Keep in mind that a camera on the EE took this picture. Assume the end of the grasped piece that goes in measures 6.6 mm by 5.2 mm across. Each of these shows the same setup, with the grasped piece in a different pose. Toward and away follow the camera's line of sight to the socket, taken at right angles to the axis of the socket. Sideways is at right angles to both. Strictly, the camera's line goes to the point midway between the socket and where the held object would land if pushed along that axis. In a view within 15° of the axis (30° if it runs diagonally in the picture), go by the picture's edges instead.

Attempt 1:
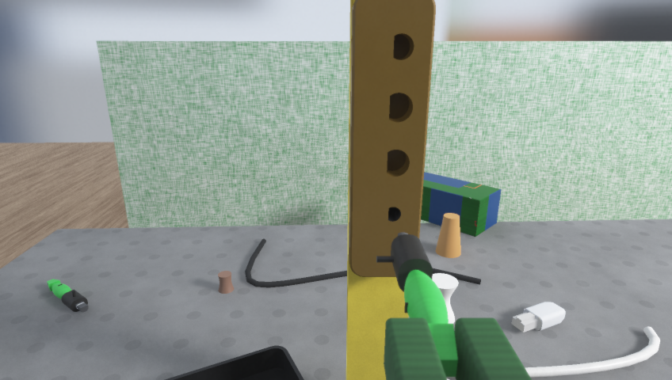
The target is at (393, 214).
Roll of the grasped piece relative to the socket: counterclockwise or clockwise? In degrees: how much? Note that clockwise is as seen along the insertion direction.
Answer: 0°

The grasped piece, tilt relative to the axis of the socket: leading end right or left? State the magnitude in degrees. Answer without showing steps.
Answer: 0°
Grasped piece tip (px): (402, 239)
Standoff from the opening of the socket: 26.3 mm

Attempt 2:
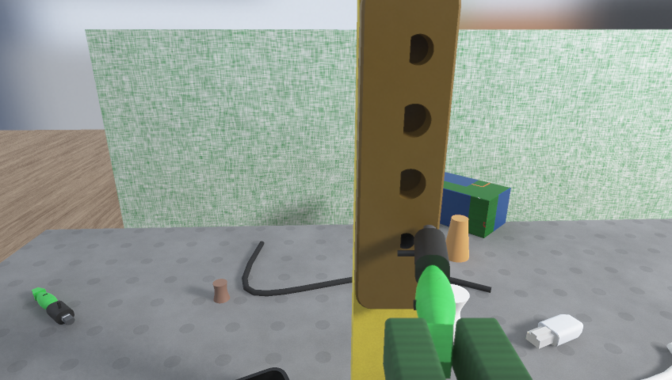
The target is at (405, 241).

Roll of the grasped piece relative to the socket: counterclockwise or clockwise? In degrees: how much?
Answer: 5° counterclockwise

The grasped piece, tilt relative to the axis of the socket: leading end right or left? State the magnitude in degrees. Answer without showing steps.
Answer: 9° right
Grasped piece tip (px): (428, 232)
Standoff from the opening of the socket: 1.7 mm

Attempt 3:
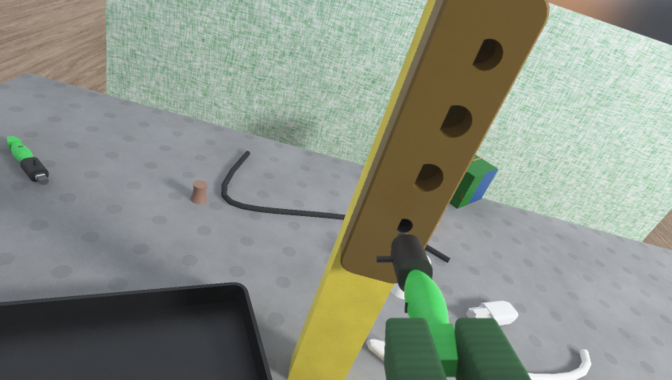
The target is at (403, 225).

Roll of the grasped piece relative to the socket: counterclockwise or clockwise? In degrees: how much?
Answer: 17° counterclockwise

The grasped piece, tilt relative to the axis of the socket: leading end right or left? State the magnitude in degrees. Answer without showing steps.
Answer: 6° left
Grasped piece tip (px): (402, 239)
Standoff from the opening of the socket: 8.6 mm

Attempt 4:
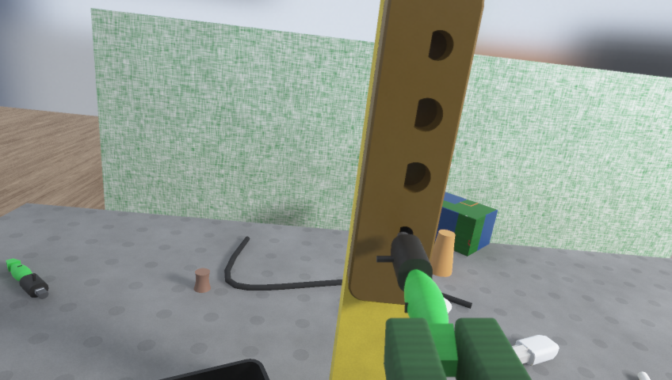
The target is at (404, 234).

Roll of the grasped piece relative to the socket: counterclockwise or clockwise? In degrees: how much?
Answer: 6° counterclockwise

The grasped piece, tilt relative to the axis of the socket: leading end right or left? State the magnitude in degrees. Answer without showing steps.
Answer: 0°
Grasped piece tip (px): (402, 239)
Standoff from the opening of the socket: 3.2 mm

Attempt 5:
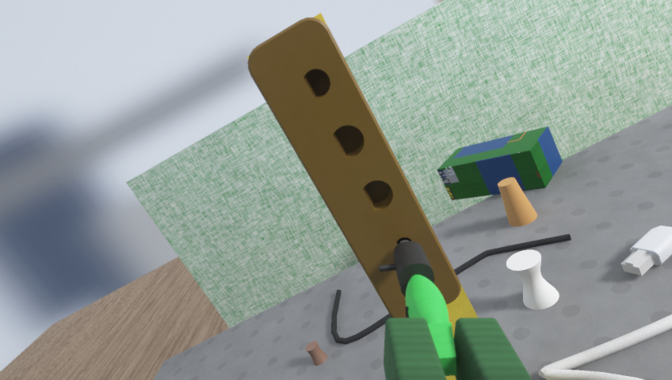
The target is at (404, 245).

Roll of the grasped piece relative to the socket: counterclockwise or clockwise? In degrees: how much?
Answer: 23° clockwise
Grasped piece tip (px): (405, 247)
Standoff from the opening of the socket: 2.2 mm

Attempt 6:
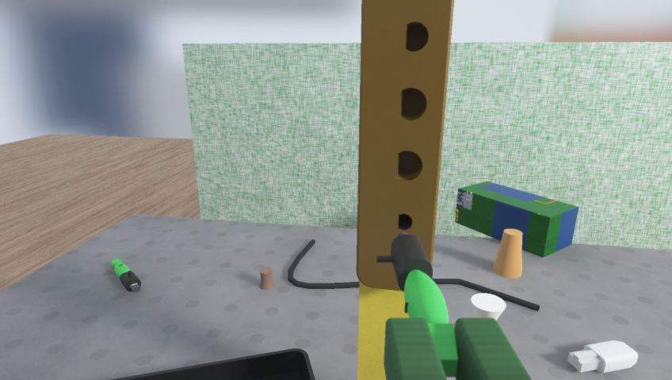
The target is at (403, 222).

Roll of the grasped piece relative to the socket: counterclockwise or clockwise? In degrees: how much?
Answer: 0°

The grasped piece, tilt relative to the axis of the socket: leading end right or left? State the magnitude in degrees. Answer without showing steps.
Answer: 12° left
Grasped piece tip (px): (402, 239)
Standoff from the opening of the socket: 9.9 mm

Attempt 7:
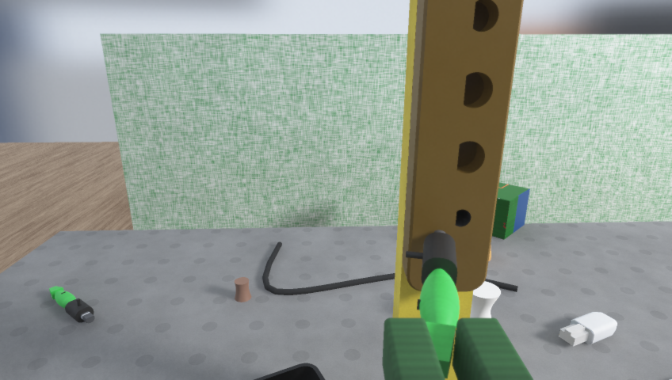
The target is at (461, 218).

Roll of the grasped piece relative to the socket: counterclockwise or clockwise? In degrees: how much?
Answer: 0°

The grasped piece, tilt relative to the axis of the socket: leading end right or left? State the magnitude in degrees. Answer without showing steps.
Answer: 13° right
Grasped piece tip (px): (438, 237)
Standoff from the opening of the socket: 0.6 mm

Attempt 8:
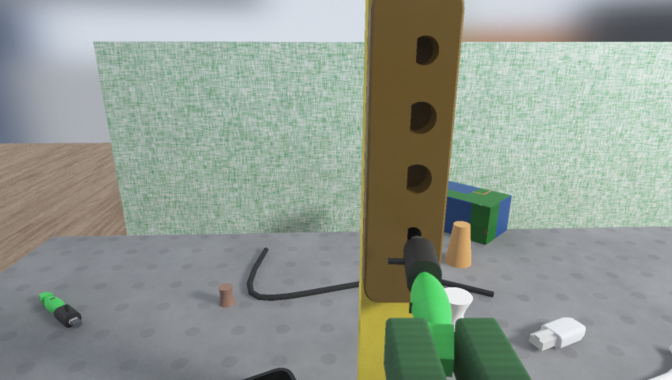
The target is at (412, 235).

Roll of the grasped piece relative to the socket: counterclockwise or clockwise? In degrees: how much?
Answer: 0°

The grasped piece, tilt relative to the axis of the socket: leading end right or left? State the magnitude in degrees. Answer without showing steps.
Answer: 4° right
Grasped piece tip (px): (416, 243)
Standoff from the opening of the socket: 7.4 mm
